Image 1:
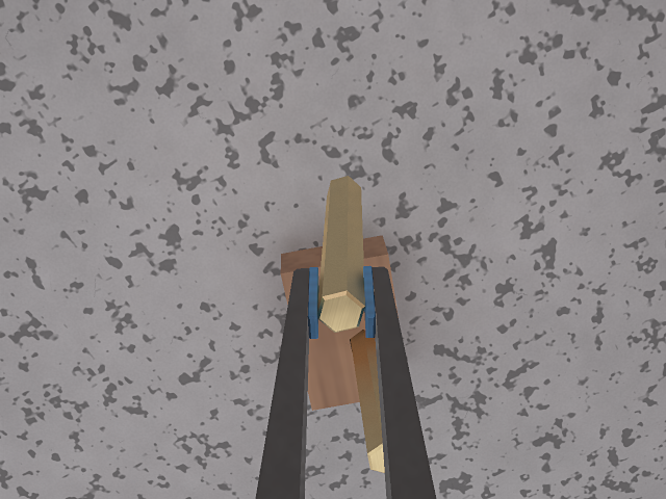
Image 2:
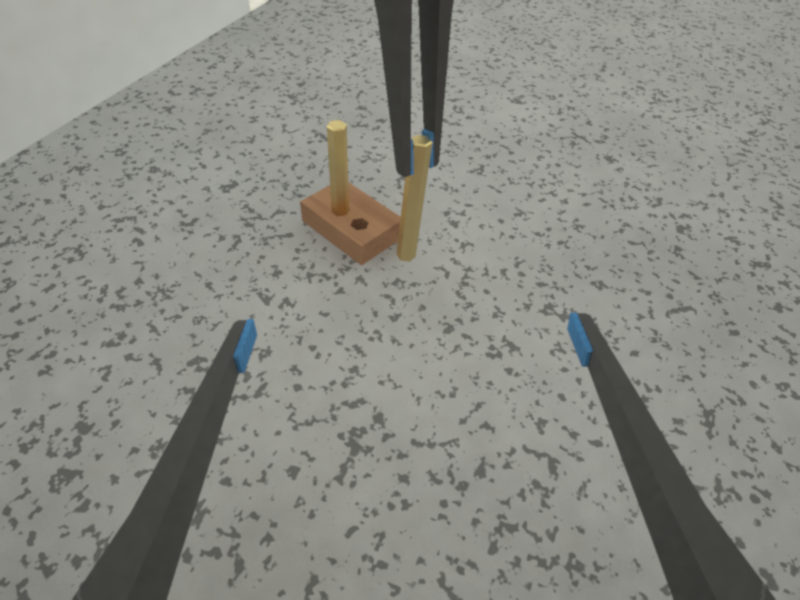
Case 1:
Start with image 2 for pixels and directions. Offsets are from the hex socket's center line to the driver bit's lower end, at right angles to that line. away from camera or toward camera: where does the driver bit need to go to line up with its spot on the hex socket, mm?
away from camera, 25 mm
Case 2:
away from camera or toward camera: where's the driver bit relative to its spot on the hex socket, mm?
toward camera, 25 mm
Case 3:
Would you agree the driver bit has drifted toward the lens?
Yes
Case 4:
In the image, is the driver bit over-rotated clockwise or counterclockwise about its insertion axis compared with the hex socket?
clockwise
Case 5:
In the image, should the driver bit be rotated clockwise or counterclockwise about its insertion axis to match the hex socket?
counterclockwise
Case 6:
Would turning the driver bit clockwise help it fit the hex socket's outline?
No.
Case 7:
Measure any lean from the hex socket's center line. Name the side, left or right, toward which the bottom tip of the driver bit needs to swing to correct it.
right
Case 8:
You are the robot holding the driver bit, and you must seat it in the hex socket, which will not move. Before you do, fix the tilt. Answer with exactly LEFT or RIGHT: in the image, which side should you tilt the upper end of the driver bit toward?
LEFT
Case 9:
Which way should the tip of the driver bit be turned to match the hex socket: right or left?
Right
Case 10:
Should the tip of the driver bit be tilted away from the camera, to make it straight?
Yes
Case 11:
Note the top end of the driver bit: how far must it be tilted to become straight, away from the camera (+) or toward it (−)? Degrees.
-4°
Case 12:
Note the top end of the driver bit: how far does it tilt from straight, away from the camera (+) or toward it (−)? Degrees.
4°
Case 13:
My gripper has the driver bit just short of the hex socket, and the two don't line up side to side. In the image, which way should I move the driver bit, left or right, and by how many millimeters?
Left, 24 mm
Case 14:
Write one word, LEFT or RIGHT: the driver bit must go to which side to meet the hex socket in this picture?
LEFT
